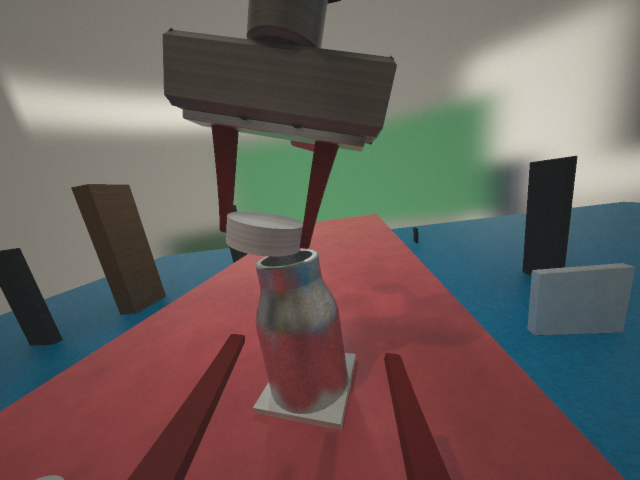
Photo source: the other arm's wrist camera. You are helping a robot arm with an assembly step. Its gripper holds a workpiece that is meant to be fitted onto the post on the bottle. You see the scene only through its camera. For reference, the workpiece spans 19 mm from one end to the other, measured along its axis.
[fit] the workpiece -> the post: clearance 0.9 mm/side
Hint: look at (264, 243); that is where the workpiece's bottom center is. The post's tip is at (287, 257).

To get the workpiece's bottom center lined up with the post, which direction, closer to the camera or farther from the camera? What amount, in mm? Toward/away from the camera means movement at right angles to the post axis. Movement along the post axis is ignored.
Can't tell exactly from this view: probably between 1.0 mm closer and 13.0 mm farther. I'd look again from closer, or from another side.

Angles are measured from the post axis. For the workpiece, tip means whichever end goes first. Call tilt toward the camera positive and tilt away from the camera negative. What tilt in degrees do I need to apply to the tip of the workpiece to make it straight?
+7°

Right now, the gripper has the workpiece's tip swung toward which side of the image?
Left

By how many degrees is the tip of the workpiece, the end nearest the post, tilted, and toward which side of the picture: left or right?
17° to the left
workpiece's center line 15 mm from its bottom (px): (266, 224)
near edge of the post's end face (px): (290, 265)
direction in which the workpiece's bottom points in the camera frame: [-0.16, 0.94, 0.29]
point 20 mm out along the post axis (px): (282, 233)
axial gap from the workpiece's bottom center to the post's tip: 15.3 mm
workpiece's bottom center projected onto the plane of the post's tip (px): (268, 262)
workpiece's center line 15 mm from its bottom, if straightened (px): (260, 224)
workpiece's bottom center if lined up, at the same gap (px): (283, 239)
